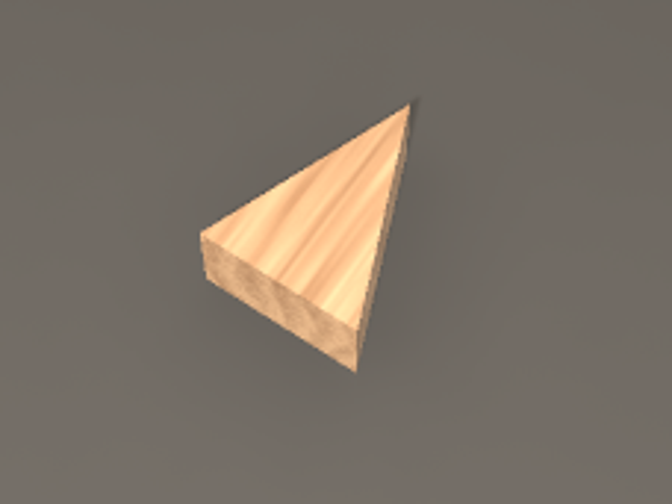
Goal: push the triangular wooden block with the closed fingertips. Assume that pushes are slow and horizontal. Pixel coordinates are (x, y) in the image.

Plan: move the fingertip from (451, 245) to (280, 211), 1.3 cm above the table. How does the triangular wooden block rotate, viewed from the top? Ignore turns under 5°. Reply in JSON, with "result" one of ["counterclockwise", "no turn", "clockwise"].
{"result": "counterclockwise"}
